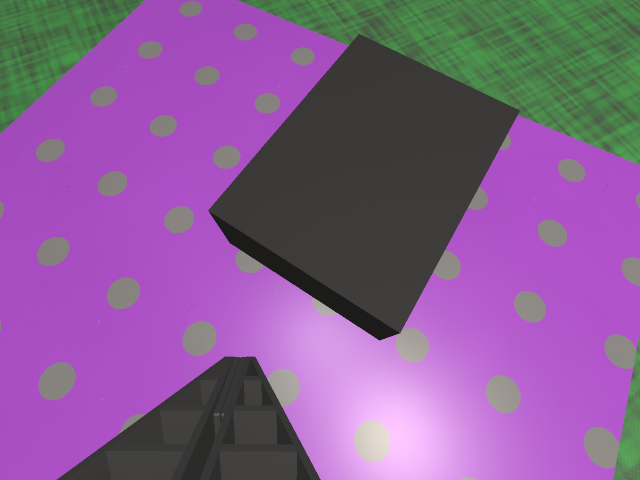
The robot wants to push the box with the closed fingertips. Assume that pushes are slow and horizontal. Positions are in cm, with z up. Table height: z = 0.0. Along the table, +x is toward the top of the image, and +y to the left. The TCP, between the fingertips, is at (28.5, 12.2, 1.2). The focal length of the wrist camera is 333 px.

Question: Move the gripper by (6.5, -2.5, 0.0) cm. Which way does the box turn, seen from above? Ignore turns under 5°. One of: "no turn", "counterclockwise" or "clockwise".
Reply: clockwise
